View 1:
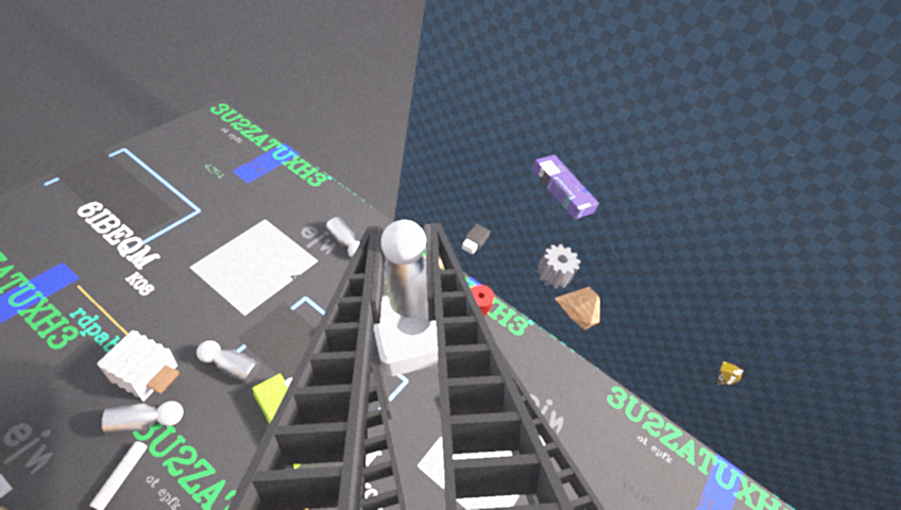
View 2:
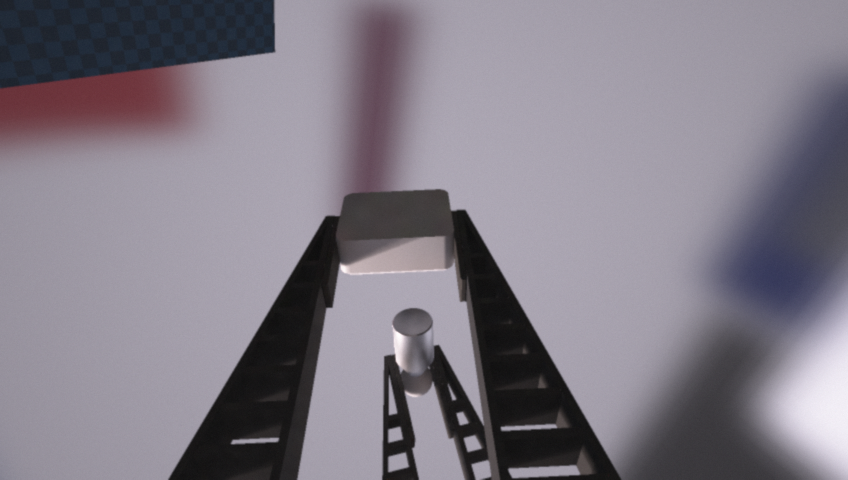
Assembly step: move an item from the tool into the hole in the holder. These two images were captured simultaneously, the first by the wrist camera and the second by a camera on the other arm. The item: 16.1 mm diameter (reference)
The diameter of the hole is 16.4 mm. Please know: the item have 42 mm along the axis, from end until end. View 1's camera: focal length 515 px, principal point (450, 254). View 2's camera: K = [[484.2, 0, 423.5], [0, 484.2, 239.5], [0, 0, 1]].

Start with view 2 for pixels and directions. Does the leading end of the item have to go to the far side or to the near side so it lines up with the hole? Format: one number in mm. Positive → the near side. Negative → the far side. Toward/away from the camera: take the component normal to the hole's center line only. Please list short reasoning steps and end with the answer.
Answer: View 2: leading end at (412, 320), hole at (404, 249)
View 1: leading end at (410, 299), hole at (413, 318)
Let g be the gap along the axis, d the offset away from view 2's camera, and s the offset to the right in view 2
s ≈ 1.1 mm
In view 2 it looks 28.6 mm out along the axis: 0.82 g - 0.58 d = 28.6
In view 1 it looks 7.3 mm out along the axis: 0.49 g + 0.87 d - 0.08 s = 7.3
Solving: g = 29.2 mm, d = -8.0 mm
=> -8.0
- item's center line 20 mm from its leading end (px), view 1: (406, 269)
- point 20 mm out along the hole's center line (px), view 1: (410, 294)
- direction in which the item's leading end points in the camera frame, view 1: [0.00, 0.59, 0.80]
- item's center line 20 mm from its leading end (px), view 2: (414, 355)
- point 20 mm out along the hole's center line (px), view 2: (407, 289)
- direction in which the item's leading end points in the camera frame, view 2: [-0.03, -0.82, -0.57]
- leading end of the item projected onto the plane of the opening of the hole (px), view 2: (408, 261)
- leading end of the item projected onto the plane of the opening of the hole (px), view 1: (414, 335)
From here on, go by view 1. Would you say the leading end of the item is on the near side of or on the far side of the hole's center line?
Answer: near side
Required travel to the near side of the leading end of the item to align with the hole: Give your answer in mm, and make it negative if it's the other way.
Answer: -8.1
